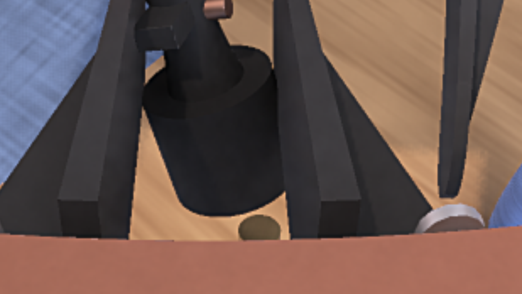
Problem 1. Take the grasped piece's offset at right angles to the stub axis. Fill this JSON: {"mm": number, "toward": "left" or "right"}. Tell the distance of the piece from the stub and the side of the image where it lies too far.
{"mm": 3.1, "toward": "left"}
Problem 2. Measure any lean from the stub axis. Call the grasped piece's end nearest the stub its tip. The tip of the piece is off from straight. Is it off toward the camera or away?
toward
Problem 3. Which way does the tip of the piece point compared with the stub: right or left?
Right
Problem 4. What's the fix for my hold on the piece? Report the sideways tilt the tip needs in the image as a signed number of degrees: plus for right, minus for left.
-15.7°
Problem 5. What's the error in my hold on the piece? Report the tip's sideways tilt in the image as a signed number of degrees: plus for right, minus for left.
15.7°
